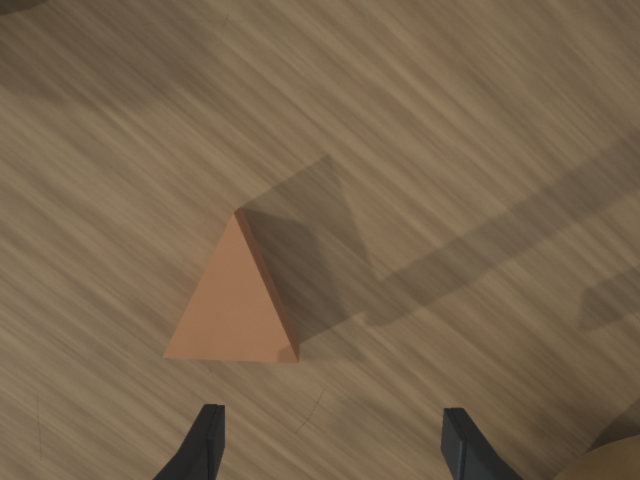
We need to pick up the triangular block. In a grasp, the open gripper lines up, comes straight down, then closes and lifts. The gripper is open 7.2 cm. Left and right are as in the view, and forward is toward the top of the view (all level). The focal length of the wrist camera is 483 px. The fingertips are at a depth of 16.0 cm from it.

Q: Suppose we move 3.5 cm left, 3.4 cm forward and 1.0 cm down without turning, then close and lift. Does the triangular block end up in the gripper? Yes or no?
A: No

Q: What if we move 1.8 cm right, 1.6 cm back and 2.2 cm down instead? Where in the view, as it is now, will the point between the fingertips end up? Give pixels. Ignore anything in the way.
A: [377, 432]

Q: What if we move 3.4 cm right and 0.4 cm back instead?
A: [436, 436]

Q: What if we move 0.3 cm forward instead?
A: [334, 417]

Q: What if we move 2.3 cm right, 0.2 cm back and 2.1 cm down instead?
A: [391, 401]

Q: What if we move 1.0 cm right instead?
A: [363, 426]
